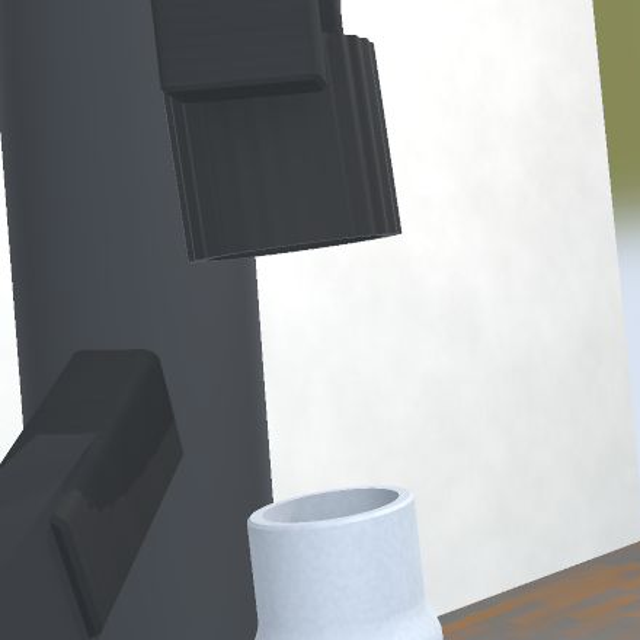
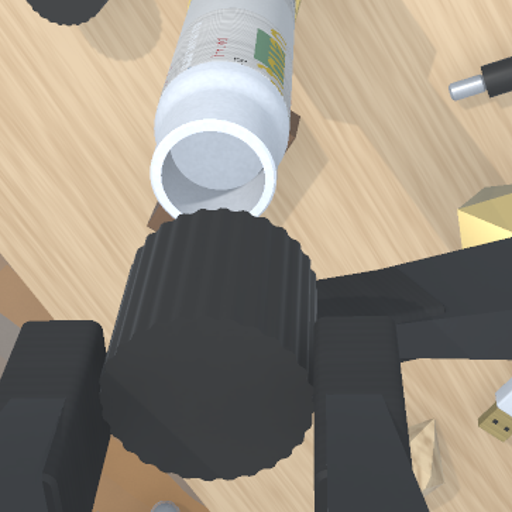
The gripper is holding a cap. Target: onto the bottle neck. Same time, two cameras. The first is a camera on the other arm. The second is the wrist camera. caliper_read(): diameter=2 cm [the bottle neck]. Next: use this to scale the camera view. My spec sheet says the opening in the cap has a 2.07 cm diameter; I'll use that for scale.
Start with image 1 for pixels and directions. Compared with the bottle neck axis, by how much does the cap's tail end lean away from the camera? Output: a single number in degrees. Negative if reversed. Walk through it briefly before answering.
If it were straight, the cap would be seen about 91° from end-on
It's seen about 92° from end-on
Its tail end leans 92 - 91 = 1° further from the camera, so its leading end points nearer to the camera
Answer: 1
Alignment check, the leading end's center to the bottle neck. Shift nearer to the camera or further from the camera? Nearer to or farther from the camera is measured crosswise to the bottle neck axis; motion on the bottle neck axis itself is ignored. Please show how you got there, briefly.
Image 1: leading end at [297, 248], bottle neck at [331, 504]
Image 2: leading end at [223, 288], bottle neck at [213, 178]
Let g be the gap along the axis, d the offset away from image 1's camera, and s the offset to the right in image 1
s ≈ -0.6 mm
In image 1 it looks 30.1 mm out along the axis: 0.98 g + 0.2 d = 30.1
In image 2 it looks 3.9 mm across the axis (right is positive): -0.94 d - 0.34 s = 3.9
Solving: g = 31.5 mm, d = -3.9 mm
Answer: Further
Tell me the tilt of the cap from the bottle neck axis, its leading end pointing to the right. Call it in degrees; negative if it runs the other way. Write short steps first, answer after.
Leading end at [297, 248]
10 mm back along its center line: [284, 164]
If it were straight, that would be at [287, 163]
The difference has a component of 3.1 px to the left
At about 8.74 px/mm, that's 3.1 / 8.74 = 0.4 mm
Its tail end leans asin(0.4 / 10) = 2° that way, so its leading end points to the right
Answer: 2
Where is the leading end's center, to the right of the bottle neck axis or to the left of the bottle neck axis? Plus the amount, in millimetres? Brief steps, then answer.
Leading end at [297, 248], bottle neck at [331, 504]
Gap along the axis ≈ 31.5 mm
Pushed straight on, it lands at [326, 512]
Its miss has a component of 5.4 px to the left
Scale that way ≈ 8.57 px/mm
Offset = 5.4 / 8.57 = 0.6 mm
Answer: Left, 0.6 mm
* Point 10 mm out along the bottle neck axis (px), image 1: [322, 423]
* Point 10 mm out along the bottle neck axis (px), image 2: [207, 209]
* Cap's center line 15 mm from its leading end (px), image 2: [213, 360]
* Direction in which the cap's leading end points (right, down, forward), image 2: [0.01, -0.54, 0.84]
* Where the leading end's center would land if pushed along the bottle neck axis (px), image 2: [238, 179]
